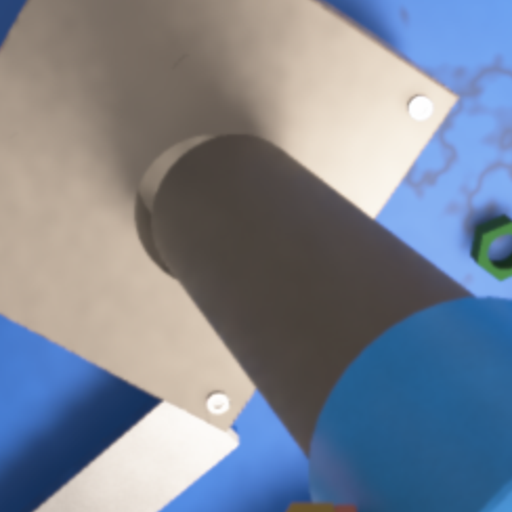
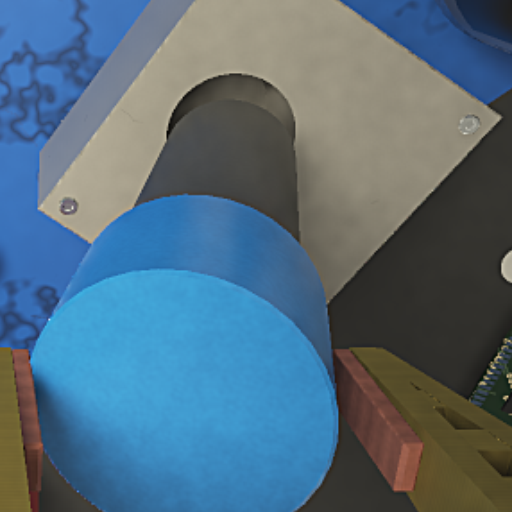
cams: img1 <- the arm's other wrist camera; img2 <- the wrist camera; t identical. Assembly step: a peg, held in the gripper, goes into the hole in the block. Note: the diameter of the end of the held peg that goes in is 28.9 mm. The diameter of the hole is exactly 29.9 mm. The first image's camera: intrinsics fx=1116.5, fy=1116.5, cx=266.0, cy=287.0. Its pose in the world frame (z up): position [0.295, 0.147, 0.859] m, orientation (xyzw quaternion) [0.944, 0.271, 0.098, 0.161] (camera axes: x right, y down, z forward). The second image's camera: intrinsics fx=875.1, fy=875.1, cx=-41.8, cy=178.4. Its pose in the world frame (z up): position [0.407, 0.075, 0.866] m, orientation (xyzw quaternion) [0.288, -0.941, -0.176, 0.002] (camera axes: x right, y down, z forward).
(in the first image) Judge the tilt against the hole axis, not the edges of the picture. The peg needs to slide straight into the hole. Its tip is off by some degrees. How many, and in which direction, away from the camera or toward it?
4 degrees, toward the camera.
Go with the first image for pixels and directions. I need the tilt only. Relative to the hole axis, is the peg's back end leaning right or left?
Right
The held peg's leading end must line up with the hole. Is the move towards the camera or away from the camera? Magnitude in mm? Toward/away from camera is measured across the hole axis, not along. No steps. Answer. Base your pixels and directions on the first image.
3 mm away
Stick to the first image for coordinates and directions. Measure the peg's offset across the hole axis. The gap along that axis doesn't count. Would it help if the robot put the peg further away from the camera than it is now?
Yes
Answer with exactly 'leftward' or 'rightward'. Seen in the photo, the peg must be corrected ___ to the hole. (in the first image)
leftward
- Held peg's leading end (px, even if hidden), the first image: (227, 210)
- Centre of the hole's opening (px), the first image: (215, 213)
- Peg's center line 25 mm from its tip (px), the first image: (276, 260)
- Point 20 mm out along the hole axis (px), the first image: (221, 248)
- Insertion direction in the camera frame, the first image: [-0.10, -0.36, 0.93]
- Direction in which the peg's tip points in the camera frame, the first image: [-0.33, -0.37, 0.87]
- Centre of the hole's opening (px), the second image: (230, 135)
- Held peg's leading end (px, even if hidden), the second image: (228, 159)
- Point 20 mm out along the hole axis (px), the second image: (248, 161)
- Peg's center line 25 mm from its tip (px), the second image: (221, 191)
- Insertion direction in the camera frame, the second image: [0.10, -0.33, 0.94]
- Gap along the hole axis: 9 mm
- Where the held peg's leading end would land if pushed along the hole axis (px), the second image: (221, 148)
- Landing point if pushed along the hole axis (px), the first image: (224, 196)
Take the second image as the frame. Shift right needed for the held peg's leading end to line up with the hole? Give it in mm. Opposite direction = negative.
2
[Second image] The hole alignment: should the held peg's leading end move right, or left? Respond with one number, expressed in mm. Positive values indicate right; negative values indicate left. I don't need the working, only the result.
2
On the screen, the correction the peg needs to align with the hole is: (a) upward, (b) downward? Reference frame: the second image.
(a) upward
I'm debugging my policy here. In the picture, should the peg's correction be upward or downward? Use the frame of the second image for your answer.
Upward
